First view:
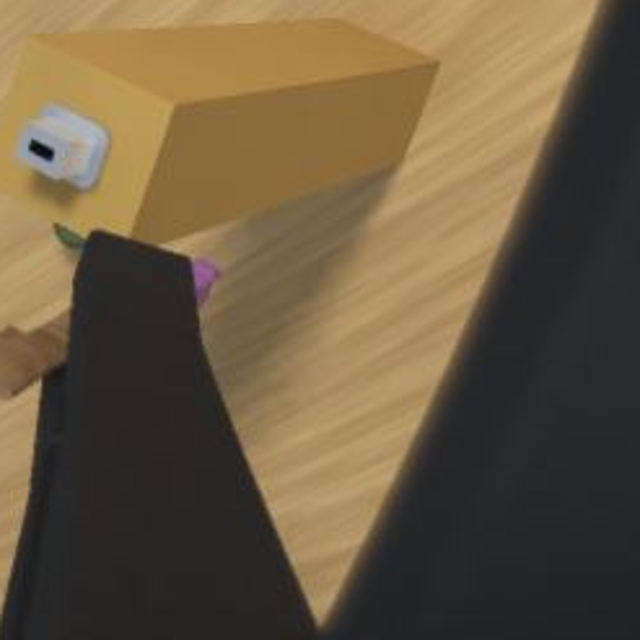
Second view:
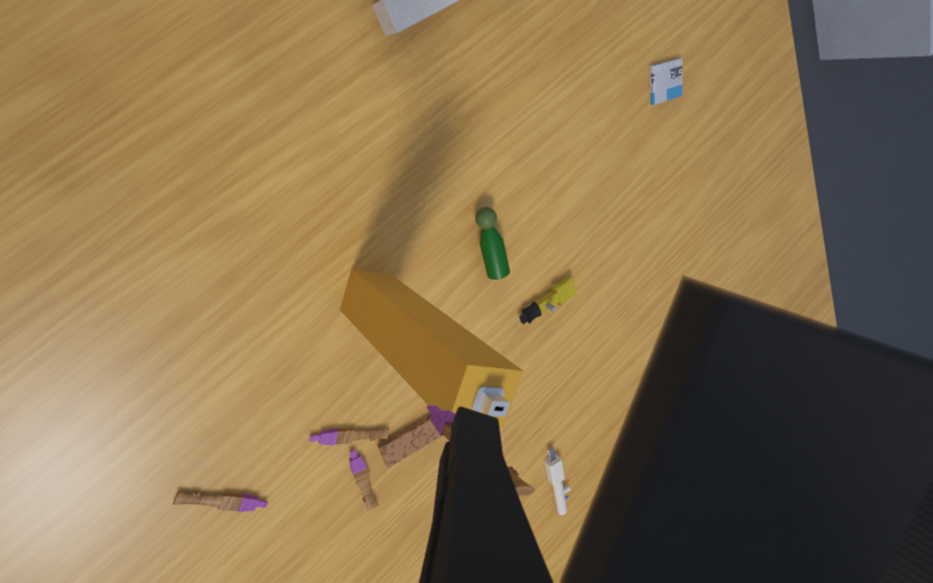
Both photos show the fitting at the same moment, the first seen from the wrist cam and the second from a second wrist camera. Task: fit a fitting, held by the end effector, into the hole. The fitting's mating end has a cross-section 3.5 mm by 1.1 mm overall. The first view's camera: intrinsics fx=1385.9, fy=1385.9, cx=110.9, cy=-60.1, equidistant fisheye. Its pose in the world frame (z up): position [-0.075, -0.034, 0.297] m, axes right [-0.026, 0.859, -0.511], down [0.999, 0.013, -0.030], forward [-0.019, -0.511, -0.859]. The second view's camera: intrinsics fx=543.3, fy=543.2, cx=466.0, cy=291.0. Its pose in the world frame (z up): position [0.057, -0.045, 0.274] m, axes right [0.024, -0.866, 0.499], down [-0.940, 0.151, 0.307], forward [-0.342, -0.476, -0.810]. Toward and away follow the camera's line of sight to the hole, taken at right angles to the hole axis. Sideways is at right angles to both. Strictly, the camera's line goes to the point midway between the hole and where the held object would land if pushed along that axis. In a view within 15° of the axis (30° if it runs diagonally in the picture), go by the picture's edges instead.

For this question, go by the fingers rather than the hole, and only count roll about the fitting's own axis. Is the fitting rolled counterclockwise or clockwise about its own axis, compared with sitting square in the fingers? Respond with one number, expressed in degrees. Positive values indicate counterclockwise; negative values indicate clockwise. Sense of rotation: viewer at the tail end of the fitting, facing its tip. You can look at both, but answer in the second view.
0
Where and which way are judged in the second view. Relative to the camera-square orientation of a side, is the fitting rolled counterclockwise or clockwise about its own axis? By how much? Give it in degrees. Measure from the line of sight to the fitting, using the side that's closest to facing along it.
Hard to tell from this view: somewhere between 19 degrees counterclockwise and 53 degrees counterclockwise. I'd look again from closer, or from another side.
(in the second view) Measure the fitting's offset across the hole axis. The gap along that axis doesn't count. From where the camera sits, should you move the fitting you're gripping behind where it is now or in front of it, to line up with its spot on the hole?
Behind
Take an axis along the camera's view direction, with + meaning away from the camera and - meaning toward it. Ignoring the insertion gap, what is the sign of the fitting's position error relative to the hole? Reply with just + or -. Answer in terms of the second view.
-
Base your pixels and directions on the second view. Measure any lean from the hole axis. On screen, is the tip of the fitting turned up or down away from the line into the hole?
down
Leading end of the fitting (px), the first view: x=210, y=266
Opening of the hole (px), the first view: x=41, y=150
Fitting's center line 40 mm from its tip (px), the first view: x=33, y=353
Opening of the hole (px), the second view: x=499, y=408
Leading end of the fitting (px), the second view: x=431, y=407
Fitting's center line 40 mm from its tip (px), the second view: x=502, y=472
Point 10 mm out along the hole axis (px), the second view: x=515, y=422
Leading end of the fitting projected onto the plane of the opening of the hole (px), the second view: x=425, y=400
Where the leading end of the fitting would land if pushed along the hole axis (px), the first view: x=227, y=260
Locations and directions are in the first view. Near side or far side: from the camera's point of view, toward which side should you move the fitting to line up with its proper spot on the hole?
Far side
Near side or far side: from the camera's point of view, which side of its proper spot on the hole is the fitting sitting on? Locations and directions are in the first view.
Near side
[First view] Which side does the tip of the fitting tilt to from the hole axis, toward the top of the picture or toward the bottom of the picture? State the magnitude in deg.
Up, 3 degrees
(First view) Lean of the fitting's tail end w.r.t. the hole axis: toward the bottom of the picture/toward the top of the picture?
Down
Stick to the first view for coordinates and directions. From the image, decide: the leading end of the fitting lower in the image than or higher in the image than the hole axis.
Lower
